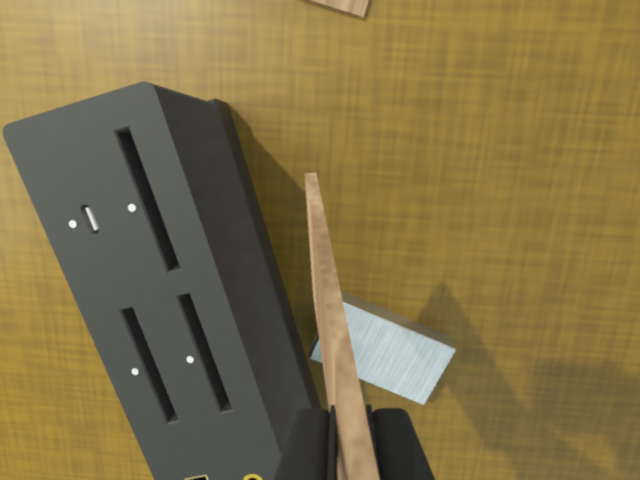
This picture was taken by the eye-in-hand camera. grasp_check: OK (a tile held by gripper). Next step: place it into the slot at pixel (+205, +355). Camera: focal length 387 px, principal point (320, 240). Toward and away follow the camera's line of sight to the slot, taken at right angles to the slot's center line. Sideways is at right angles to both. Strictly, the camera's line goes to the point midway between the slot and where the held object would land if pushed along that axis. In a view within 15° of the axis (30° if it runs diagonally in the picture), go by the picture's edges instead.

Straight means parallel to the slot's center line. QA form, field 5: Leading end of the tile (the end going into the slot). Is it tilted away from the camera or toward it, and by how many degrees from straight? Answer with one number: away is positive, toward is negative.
-21°

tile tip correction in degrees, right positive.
22

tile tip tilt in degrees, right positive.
-22

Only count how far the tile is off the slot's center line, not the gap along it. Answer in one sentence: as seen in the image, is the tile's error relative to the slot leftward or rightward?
Its error is rightward.

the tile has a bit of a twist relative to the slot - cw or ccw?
cw

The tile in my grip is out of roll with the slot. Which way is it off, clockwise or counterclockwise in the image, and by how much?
Clockwise, by 12°.

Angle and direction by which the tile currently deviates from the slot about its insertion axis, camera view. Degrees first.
12° clockwise

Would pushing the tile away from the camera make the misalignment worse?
No

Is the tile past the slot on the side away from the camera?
No
